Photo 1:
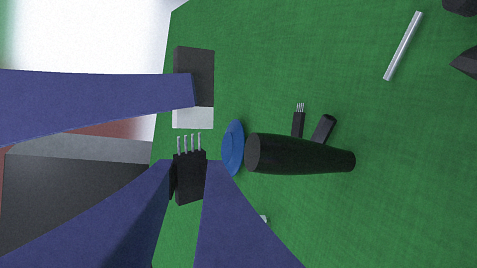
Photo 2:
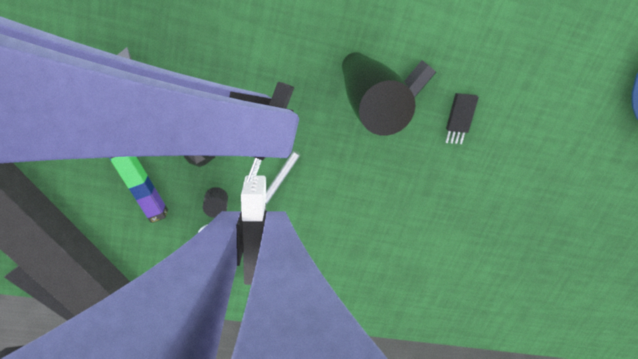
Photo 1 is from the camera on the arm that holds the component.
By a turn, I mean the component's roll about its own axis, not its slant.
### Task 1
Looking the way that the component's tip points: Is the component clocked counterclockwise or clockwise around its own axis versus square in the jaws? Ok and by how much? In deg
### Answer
30° clockwise
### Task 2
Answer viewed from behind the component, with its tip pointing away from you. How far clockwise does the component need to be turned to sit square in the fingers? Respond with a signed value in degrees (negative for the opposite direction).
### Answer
-30
